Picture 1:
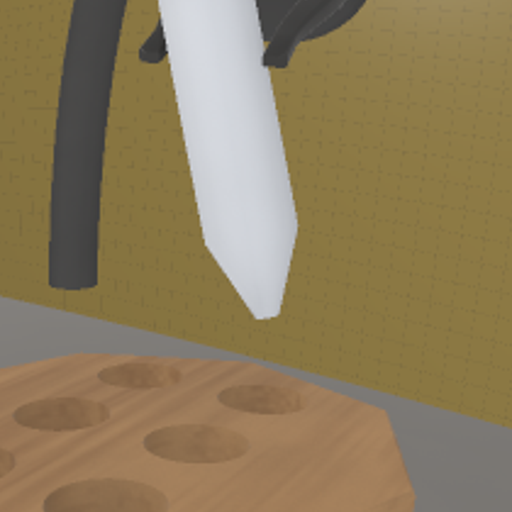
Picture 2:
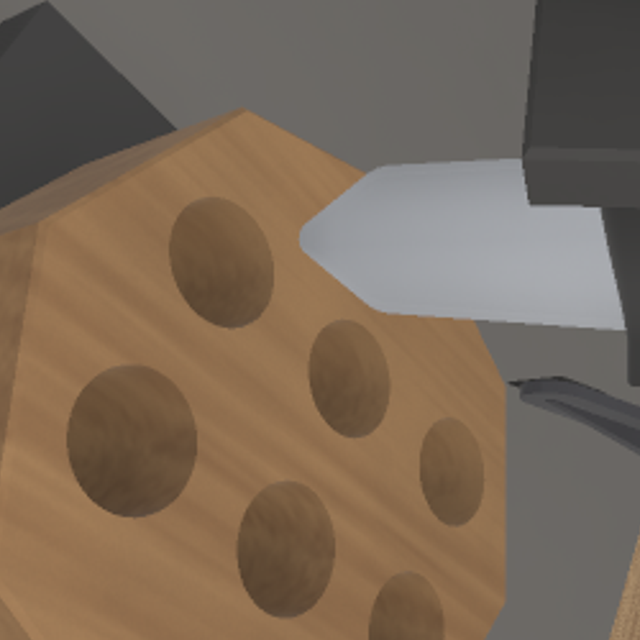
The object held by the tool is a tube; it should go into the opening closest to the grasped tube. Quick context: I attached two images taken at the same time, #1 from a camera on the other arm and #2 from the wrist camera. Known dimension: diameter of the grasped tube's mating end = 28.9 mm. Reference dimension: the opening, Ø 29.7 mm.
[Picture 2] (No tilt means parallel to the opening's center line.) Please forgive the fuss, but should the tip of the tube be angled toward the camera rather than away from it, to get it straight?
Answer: Yes
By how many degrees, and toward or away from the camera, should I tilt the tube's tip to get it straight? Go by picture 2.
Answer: 13 degrees, toward the camera.
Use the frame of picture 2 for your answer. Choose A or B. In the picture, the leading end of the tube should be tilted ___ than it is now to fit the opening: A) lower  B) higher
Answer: A
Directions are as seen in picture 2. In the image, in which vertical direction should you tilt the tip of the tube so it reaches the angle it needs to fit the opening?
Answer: Down
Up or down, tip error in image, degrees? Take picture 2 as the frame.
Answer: Up 10°
